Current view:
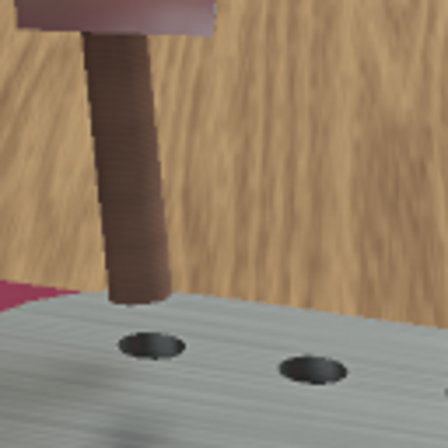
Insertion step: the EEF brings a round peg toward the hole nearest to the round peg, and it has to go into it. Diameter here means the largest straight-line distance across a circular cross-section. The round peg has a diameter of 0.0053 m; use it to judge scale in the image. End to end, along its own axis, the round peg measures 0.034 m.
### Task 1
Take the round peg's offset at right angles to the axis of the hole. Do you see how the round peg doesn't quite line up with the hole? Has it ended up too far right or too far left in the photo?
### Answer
It's ended up too far left.
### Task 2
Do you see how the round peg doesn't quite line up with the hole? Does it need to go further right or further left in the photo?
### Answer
It needs to go further right.
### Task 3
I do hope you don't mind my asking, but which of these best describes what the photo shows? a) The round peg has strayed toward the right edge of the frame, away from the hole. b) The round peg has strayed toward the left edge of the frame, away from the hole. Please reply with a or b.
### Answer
b
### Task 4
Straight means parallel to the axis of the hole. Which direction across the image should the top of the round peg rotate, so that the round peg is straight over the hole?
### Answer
Right
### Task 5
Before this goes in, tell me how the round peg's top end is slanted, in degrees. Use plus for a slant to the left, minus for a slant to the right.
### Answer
+8°
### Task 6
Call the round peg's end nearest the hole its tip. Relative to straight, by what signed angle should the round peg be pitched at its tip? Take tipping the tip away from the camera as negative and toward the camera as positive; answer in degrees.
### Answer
-7°
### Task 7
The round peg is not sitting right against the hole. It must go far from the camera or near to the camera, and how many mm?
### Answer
Far from the camera, by 4.6 mm.
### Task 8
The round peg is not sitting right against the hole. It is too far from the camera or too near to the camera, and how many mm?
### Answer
Too near to the camera, by 4.6 mm.
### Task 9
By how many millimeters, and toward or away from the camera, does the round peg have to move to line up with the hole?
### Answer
4.6 mm away from the camera.
